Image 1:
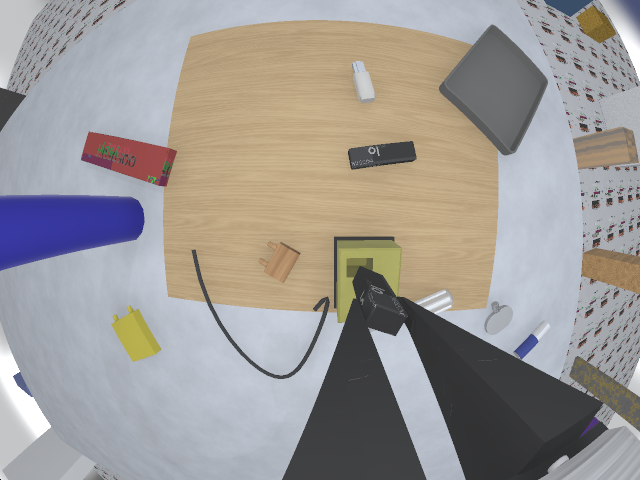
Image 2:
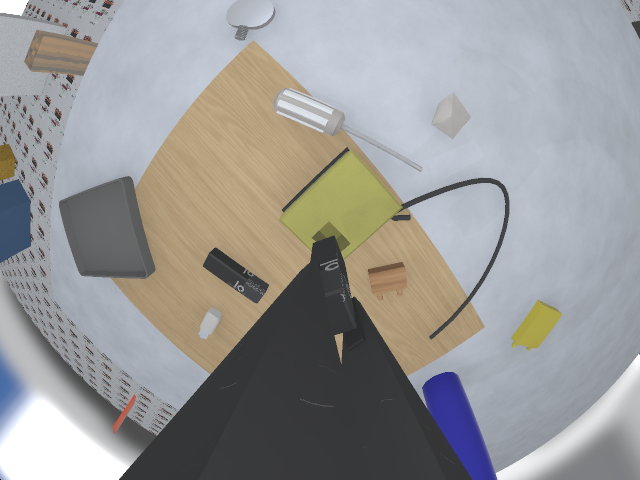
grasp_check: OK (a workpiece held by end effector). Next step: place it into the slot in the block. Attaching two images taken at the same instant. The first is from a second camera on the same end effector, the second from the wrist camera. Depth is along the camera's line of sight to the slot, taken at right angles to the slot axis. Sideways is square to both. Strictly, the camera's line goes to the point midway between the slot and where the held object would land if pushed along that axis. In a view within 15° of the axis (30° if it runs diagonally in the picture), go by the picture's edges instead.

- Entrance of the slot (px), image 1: (359, 267)
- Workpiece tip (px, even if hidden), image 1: (367, 278)
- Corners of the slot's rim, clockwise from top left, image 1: (346, 258), (373, 258), (372, 277), (346, 277)
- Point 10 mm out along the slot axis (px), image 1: (361, 271)
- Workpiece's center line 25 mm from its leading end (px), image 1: (373, 291)
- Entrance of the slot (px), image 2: (331, 240)
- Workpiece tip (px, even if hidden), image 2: (329, 252)
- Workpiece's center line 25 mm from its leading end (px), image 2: (330, 270)
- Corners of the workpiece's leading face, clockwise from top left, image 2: (315, 243), (333, 236), (342, 261), (325, 267)
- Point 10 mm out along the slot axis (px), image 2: (331, 245)
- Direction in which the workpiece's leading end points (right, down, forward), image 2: [0.00, -0.30, 0.95]
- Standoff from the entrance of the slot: 27.8 mm
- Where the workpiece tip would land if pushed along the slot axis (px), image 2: (328, 238)
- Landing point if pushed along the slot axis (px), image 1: (362, 267)
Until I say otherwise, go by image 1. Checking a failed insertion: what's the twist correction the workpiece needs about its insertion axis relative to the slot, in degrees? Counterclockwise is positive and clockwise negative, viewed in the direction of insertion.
23°
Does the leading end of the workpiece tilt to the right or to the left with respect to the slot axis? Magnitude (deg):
0 degrees
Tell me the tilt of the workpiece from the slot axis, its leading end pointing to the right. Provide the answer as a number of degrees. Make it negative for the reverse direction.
0
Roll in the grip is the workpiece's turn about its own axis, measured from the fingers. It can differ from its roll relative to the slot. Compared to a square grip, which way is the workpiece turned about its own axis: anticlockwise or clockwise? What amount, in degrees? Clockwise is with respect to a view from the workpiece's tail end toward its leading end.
23 degrees clockwise
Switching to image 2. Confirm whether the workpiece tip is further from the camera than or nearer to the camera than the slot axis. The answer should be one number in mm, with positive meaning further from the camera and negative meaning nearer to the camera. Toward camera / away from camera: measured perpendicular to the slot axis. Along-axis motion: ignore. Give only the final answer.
-1.3
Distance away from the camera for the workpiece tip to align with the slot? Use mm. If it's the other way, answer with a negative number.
1.3
